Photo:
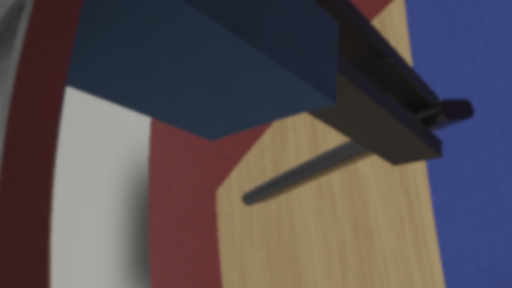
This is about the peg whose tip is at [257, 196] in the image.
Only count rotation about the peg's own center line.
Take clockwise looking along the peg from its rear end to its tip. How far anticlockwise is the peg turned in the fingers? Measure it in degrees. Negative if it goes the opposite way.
17.0

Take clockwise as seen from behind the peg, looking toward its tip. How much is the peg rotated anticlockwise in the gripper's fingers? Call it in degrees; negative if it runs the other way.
17.0
